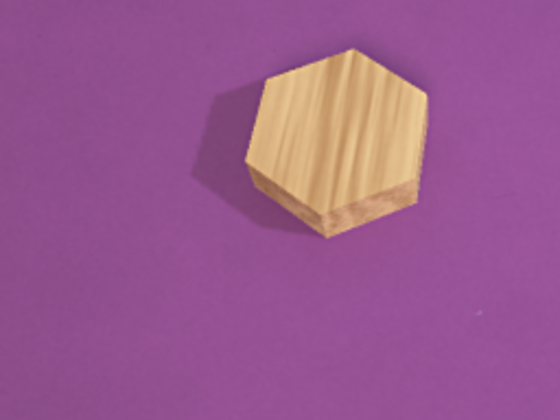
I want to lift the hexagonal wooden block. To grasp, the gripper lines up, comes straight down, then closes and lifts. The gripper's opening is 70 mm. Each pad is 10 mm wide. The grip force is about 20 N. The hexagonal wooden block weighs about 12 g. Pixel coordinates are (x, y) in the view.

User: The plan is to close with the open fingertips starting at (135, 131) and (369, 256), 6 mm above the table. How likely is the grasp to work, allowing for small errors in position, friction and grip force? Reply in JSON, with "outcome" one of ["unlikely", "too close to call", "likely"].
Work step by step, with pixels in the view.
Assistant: Way in: clear.
The fingers overlap it by 8 mm from their tips.
They only catch its edge, so the first finger pushes it aside.
Answer: {"outcome": "unlikely"}
